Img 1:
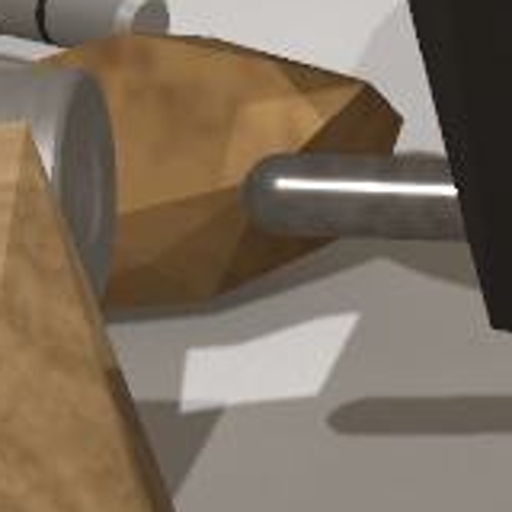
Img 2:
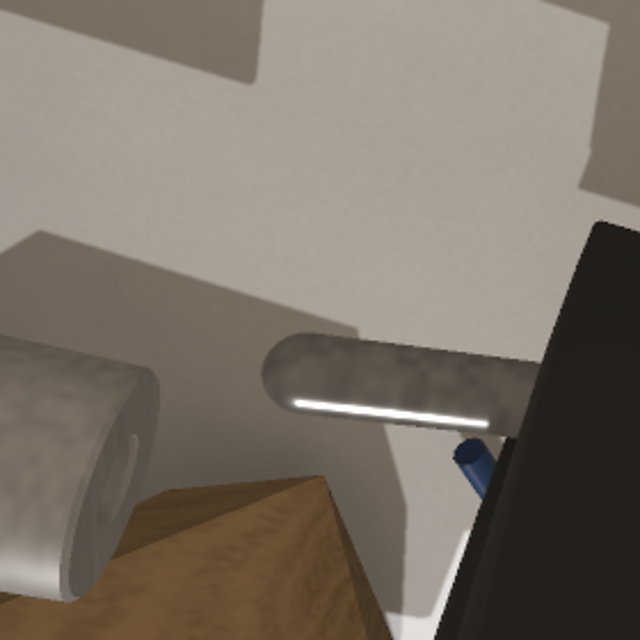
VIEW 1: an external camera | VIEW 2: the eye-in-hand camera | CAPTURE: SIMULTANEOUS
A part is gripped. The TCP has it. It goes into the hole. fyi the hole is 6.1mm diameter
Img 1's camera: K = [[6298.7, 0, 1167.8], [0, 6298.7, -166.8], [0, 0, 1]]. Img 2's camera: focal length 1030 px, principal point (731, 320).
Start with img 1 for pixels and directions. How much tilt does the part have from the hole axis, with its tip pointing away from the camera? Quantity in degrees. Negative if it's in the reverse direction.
-6

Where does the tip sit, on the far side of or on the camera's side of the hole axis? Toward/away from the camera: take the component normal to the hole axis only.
far side

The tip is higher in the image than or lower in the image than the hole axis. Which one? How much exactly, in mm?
0.0 mm

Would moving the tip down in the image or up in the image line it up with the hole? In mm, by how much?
0.0 mm

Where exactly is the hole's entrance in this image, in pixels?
(88, 193)

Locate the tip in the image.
(242, 192)

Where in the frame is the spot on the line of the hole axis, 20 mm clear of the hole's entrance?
(395, 190)

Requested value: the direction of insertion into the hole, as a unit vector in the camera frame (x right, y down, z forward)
[-1.00, 0.01, 0.07]

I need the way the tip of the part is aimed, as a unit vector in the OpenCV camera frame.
[-1.00, -0.04, -0.03]

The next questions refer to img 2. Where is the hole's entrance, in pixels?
(118, 483)

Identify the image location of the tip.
(262, 368)

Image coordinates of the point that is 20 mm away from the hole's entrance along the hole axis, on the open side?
(414, 541)

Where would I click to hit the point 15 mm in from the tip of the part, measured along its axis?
(494, 395)

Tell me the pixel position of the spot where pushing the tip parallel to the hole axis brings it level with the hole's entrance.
(139, 339)

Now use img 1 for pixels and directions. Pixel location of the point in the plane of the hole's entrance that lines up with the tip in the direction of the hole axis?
(131, 193)

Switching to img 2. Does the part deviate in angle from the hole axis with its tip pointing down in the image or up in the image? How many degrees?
down, 7°

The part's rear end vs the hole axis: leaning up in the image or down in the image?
up

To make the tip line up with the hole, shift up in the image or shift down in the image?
down

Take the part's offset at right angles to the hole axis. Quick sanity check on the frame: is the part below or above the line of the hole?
Above

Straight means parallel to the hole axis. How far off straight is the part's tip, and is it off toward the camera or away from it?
2°, away from the camera
